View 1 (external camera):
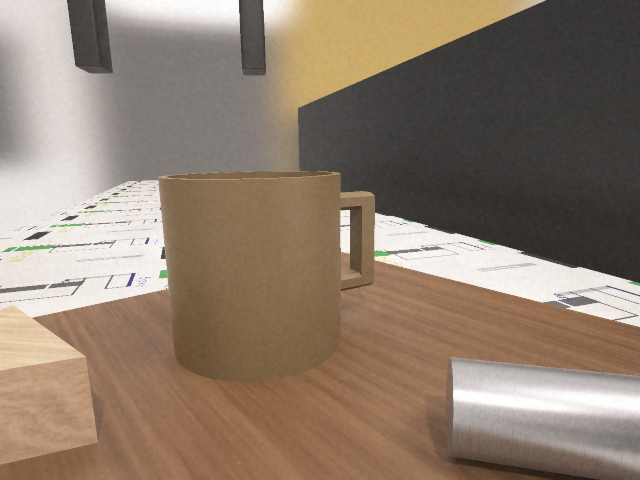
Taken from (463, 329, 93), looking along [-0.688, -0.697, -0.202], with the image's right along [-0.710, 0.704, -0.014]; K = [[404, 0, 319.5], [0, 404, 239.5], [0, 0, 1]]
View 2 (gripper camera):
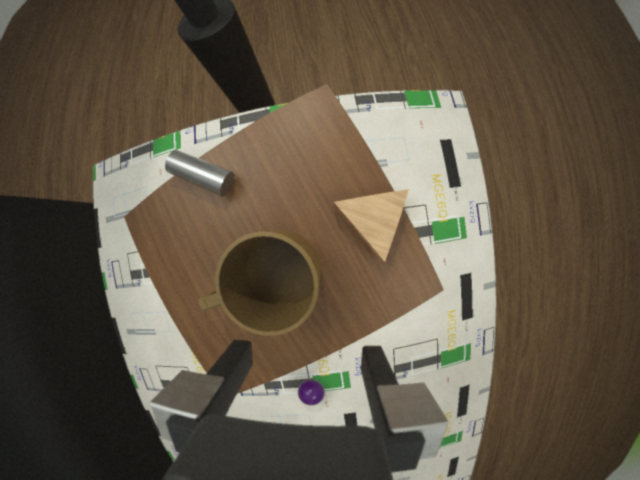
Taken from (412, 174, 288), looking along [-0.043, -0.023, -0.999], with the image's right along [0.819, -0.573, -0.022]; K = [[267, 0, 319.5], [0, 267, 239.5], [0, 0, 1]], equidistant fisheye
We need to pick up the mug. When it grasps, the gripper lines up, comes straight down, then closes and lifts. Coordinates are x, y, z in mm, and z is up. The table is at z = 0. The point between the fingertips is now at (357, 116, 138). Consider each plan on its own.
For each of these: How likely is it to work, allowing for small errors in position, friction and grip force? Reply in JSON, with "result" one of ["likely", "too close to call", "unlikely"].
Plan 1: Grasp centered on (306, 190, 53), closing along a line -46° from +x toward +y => {"result": "likely"}
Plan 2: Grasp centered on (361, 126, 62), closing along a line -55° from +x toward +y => {"result": "likely"}
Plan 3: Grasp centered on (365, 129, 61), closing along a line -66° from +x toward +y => {"result": "likely"}
